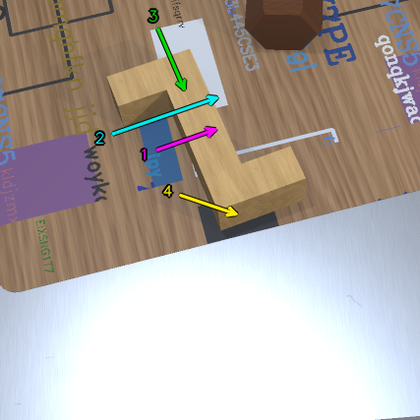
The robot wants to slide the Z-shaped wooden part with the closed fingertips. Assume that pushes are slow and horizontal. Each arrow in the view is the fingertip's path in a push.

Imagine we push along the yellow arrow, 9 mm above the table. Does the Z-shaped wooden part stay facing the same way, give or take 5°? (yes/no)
no
